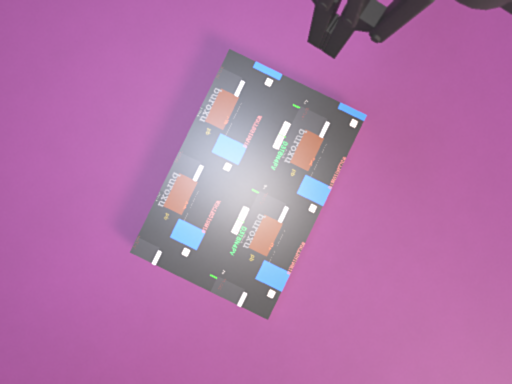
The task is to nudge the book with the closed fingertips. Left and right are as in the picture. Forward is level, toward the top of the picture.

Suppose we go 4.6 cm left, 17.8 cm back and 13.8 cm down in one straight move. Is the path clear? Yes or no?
Yes
